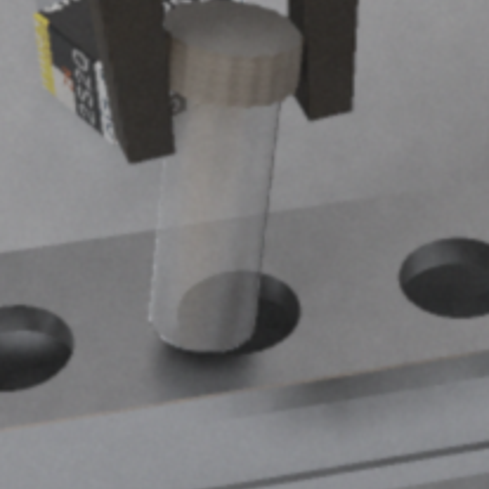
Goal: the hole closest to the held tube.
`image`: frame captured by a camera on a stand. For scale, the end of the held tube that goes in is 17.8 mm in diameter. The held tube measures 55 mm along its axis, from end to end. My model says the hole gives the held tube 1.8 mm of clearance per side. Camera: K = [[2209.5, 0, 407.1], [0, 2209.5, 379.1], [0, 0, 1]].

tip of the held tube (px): x=201, y=327
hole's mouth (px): x=239, y=312
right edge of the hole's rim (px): x=300, y=307
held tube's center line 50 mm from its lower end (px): x=230, y=55
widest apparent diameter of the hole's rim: 124 px
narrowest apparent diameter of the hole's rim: 84 px
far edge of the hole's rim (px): x=235, y=271
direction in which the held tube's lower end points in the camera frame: [-0.14, 0.84, 0.52]
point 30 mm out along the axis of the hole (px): x=230, y=177
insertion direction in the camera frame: [0.00, 0.71, 0.70]
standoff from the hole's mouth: 3 mm
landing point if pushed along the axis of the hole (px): x=202, y=341
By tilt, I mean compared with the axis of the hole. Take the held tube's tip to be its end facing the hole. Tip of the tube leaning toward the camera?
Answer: Yes
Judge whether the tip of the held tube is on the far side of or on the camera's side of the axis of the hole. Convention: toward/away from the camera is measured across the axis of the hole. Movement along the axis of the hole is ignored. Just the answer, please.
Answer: camera's side
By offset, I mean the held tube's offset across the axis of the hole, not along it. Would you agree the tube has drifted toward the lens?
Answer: Yes
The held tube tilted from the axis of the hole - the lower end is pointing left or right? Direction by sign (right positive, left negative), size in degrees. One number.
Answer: -9
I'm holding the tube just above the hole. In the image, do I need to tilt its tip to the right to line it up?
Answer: Yes
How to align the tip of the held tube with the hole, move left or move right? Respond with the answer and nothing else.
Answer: right
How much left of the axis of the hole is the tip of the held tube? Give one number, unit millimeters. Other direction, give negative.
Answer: 7
